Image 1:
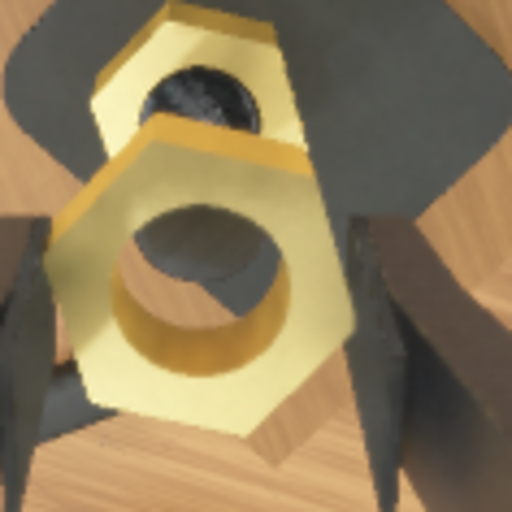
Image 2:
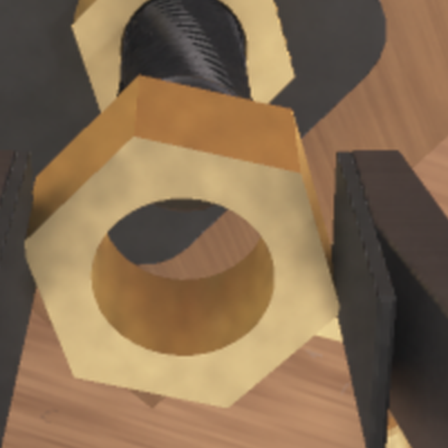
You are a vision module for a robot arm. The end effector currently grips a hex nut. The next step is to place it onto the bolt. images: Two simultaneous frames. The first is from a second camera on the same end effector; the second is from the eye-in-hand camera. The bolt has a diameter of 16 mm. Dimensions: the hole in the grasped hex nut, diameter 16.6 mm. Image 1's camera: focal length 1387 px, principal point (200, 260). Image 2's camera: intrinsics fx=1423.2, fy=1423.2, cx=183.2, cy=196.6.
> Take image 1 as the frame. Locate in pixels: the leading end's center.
(199, 250)

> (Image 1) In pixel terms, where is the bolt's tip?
(199, 220)

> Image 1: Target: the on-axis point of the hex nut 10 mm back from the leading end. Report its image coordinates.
(200, 280)

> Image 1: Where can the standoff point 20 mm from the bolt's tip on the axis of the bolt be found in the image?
(199, 293)

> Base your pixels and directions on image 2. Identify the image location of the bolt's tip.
(184, 146)

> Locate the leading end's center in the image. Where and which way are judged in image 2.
(184, 207)

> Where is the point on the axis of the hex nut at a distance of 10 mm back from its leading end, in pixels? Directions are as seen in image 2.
(183, 259)

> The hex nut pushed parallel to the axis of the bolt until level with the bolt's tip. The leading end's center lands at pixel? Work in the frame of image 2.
(184, 160)

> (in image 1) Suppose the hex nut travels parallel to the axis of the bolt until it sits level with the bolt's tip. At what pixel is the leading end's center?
(199, 206)

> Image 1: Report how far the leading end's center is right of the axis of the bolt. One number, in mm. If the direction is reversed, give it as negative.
0.0

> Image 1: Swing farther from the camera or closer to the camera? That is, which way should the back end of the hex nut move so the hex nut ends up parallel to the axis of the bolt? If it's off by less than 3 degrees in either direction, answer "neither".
Farther

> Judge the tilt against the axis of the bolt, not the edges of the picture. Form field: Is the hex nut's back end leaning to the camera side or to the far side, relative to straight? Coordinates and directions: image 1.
The back end leans 6° to the camera side.

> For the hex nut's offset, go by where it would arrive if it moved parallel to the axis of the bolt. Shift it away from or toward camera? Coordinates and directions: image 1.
Away

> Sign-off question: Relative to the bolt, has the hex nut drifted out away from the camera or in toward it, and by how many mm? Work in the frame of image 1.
In toward the camera, 1.6 mm

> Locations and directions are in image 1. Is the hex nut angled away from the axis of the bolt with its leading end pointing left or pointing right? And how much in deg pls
Left, 1 degree

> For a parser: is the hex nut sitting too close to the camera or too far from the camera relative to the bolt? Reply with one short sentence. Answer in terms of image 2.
It is too far from the camera.

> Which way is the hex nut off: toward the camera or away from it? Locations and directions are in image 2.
Away from the camera, 1.6 mm.
